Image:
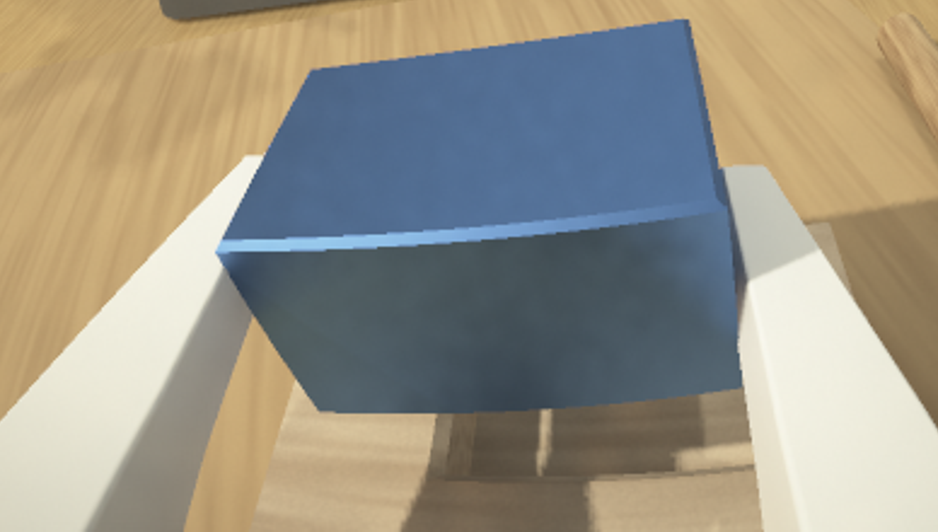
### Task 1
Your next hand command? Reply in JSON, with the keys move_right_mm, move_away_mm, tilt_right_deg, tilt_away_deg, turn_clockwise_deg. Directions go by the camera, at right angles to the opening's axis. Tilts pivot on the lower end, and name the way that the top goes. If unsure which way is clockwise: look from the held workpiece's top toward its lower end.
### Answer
{"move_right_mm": 13.7, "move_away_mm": 1.1, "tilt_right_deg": 5, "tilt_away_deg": -1, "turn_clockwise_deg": 0}
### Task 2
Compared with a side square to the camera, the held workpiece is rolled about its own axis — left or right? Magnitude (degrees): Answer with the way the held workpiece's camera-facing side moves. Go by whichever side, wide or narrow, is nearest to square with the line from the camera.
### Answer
Left, 18°
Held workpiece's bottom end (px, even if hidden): (530, 306)
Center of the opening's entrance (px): (635, 361)
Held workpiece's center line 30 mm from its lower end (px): (473, 135)
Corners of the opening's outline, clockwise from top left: (470, 278), (791, 258), (838, 446), (441, 468)
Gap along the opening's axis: 17.8 mm
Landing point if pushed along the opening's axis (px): (545, 379)
